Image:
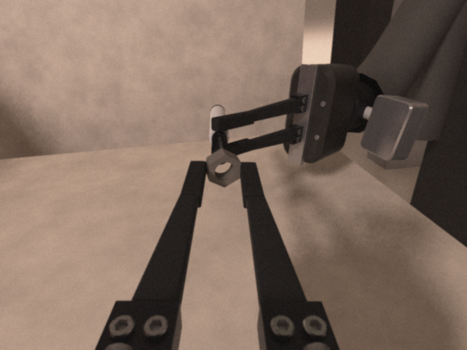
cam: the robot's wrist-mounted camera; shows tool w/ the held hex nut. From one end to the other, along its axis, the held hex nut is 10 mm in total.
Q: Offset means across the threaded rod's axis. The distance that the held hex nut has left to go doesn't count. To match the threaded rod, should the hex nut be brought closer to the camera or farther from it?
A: Closer

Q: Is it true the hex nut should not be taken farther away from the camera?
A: Yes

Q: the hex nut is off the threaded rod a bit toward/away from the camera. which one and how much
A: away, 2 mm

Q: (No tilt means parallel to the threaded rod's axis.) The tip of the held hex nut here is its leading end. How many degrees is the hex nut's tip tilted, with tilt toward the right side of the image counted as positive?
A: -11°

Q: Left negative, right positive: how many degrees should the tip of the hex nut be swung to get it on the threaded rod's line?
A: 11°

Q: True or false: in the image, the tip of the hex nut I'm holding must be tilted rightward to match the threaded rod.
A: True
